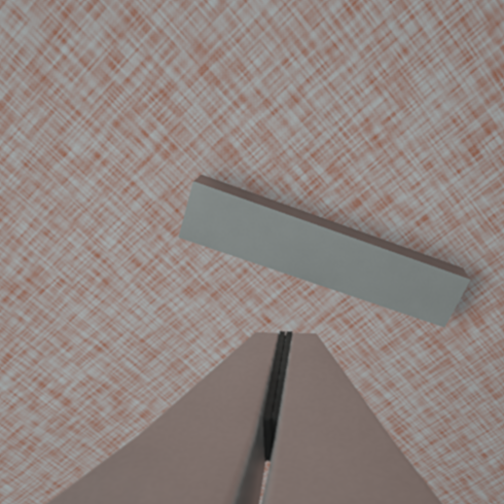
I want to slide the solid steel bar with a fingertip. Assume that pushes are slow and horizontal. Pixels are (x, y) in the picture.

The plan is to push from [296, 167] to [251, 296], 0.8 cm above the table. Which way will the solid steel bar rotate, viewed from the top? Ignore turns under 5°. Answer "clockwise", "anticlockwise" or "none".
anticlockwise
